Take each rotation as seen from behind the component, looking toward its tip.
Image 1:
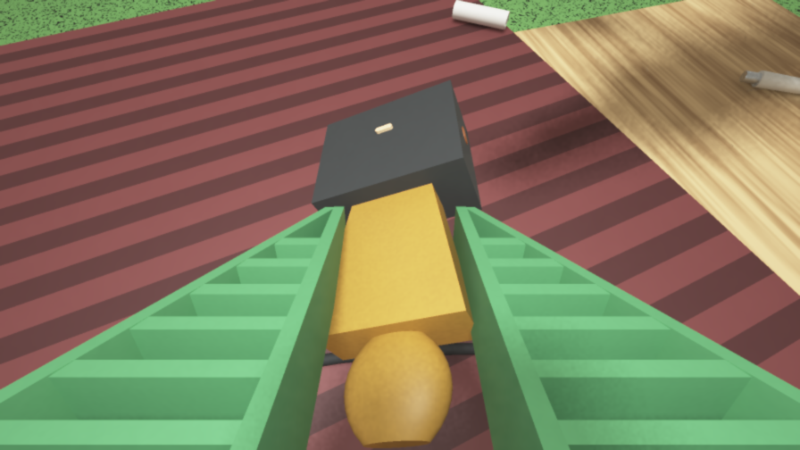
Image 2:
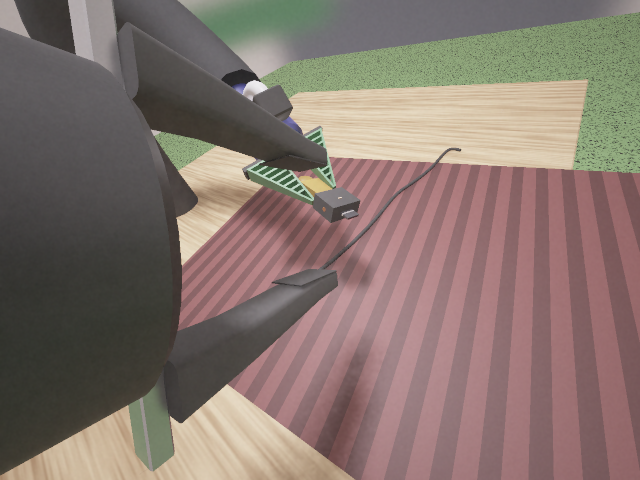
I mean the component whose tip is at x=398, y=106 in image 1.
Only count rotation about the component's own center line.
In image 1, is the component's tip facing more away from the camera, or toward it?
Away
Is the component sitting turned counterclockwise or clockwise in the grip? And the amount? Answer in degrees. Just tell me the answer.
22° counterclockwise
